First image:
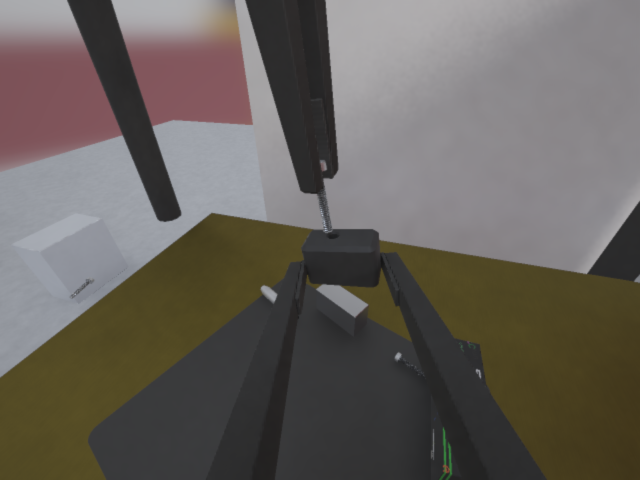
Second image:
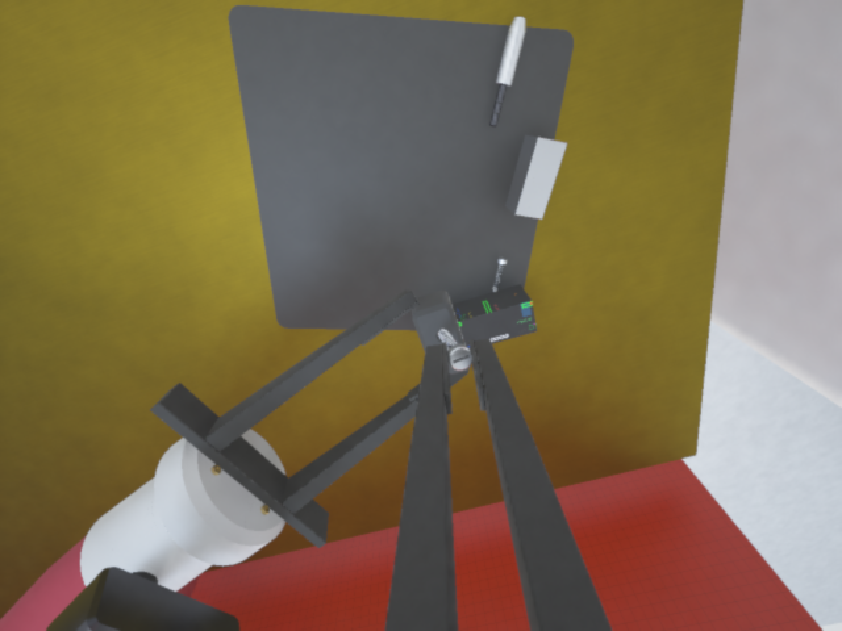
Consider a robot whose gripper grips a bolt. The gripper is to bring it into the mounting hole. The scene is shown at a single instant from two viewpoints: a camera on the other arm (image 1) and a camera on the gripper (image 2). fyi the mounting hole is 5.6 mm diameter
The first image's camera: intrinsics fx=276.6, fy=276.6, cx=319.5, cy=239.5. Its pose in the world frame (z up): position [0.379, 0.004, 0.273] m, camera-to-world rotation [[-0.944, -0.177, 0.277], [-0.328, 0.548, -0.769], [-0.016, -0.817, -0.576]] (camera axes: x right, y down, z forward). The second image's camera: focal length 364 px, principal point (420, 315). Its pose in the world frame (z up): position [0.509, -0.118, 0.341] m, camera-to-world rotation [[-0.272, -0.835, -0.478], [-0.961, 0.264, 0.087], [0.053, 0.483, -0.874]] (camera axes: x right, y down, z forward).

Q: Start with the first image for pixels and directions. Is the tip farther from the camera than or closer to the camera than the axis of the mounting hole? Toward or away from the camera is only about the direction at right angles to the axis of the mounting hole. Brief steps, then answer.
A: The first image: tip at (328, 231), mounting hole at (333, 235)
The second image: tip at (443, 333), mounting hole at (443, 335)
Let g be the gap along the axis, d the offset away from the first image's camera, and s the offset to the right in the first image
s ≈ -2.1 mm
In the first image it looks 2.5 mm out along the axis: 0.86 g + 0.52 d = 2.5
In the second image it looks 0.0 mm across the axis (right is positive): 0.88 d + 0.48 s = 0.0
Solving: g = 2.2 mm, d = 1.1 mm
=> farther
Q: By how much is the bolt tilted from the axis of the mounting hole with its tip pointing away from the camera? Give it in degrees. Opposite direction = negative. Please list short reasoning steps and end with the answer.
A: Tip at (328, 231)
20 mm back along its center line: (321, 193)
If it were straight, that would be at (321, 195)
The difference has a component of 2.6 px farther from the camera
At about 0.79 px/mm, that's 2.6 / 0.79 = 3.3 mm
Its rear end leans asin(3.3 / 20) = 9° that way, so its tip points closer to the camera
=> -9
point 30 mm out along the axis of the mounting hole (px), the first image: (323, 180)
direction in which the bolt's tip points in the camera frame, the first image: [0.18, 0.91, 0.37]
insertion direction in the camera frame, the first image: [0.17, 0.84, 0.52]
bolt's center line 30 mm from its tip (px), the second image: (457, 354)
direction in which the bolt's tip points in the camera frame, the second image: [-0.13, -0.23, 0.96]
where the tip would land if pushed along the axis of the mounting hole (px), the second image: (442, 331)
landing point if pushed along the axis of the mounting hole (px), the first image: (329, 234)
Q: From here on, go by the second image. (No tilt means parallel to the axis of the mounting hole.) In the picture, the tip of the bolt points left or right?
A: left
